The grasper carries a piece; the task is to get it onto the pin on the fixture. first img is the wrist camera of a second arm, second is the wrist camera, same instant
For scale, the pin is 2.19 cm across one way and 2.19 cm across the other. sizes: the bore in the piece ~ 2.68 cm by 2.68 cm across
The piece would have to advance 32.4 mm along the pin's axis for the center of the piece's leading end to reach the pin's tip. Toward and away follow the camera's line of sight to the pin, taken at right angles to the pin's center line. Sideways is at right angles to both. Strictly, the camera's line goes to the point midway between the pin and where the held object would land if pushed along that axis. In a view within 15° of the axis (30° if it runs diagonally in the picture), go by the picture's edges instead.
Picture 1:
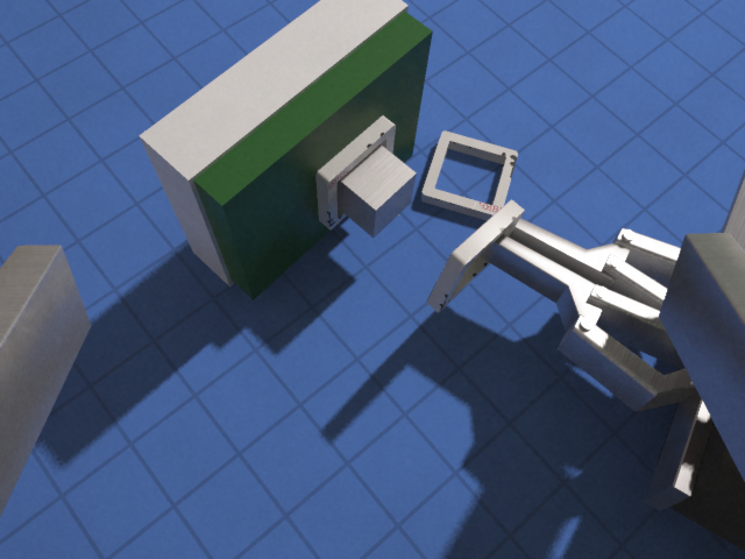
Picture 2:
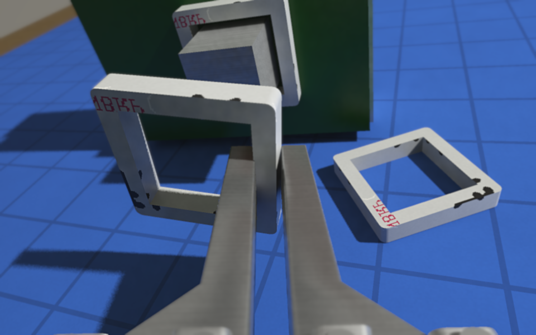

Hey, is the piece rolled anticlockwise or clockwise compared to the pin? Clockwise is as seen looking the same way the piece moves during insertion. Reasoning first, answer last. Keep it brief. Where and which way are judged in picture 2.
Across its leading end, its midline runs from [129, 143] to [281, 160]
Matched to the pin, that would run from [133, 153] to [280, 149]
So it's rolled about 10° clockwise
So: clockwise
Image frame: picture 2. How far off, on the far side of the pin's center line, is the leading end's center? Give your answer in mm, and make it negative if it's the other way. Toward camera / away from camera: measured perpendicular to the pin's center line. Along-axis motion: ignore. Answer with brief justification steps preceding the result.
Picture 2: leading end at [202, 151], pin at [224, 85]
Picture 1: leading end at [467, 252], pin at [394, 206]
Let g be the gap along the axis, d the offset away from picture 2's camera, and s the offset to the right in picture 2
s ≈ 3.3 mm
In picture 2 it looks 15.0 mm out along the axis: 0.54 g + 0.84 d - 0.02 s = 15.0
In picture 1 it looks 31.5 mm out along the axis: 0.96 g + 0.12 d + 0.27 s = 31.5
Solving: g = 32.2 mm, d = -2.8 mm
So: -2.8
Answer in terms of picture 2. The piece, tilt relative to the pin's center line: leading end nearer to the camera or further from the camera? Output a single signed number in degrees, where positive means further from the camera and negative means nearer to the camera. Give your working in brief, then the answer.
If it were straight, the piece would be seen about 43° from end-on
It's seen about 45° from end-on
Its tail end leans 45 - 43 = 2° further from the camera, so its leading end points nearer to the camera
So: -2
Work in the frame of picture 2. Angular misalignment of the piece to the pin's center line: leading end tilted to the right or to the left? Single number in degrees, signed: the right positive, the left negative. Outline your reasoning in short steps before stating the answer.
Leading end at [202, 151]
10 mm back along its center line: [186, 182]
If it were straight, that would be at [187, 181]
The difference has a component of 0.1 px to the left
At about 4.96 px/mm, that's 0.1 / 4.96 = 0.0 mm
Its tail end leans asin(0.0 / 10) = 0° that way
So: 0
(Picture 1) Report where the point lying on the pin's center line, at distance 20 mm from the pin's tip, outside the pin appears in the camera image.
[434, 239]
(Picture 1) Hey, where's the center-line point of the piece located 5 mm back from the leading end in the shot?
[477, 260]
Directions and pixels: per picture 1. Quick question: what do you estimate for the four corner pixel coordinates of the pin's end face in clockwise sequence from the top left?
[376, 210], [416, 173], [411, 203], [373, 238]
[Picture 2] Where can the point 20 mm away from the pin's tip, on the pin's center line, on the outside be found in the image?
[202, 123]
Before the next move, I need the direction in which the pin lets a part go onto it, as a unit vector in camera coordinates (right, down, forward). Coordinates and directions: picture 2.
[0.19, -0.64, 0.75]
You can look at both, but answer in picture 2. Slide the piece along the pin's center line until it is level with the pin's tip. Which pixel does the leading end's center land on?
[238, 84]
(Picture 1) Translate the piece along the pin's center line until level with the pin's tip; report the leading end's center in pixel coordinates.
[402, 198]
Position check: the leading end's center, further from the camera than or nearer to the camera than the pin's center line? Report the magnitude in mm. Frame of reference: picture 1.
further, 1.8 mm
